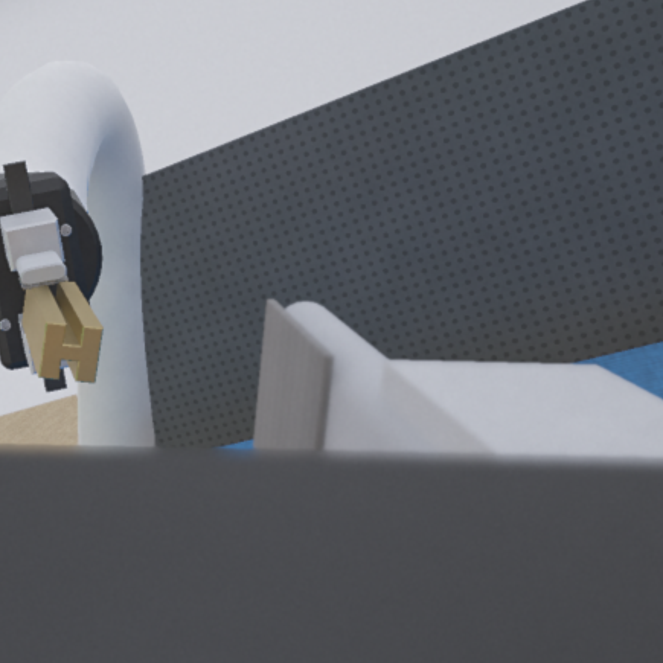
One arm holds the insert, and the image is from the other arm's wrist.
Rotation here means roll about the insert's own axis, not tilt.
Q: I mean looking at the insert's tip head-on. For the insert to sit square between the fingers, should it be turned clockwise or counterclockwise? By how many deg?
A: 18° counterclockwise
